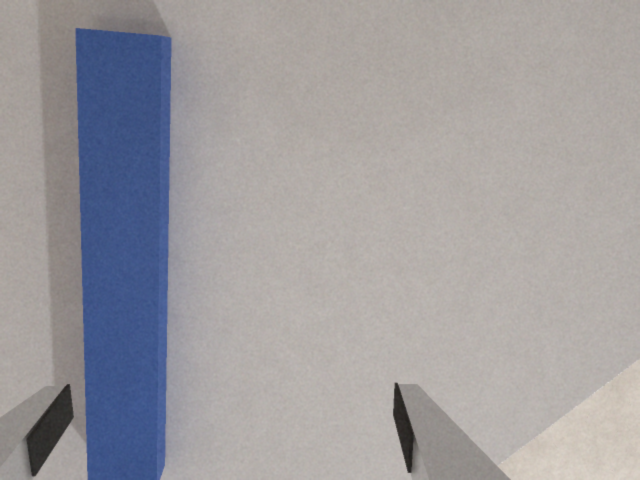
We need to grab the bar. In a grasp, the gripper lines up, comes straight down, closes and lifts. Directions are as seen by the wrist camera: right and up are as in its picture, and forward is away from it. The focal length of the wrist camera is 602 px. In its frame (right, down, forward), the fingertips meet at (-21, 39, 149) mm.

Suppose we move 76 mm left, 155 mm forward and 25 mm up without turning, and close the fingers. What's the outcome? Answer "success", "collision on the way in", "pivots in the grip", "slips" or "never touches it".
success

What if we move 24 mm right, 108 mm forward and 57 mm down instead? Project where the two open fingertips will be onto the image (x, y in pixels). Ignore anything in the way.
(233, 466) and (418, 464)

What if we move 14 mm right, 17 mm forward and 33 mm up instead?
(147, 264) and (435, 265)

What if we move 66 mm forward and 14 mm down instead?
(148, 391) and (371, 390)

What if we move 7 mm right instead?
(102, 402) and (423, 400)

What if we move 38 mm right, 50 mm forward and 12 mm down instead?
(249, 395) and (488, 394)

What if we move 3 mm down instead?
(73, 412) and (394, 410)
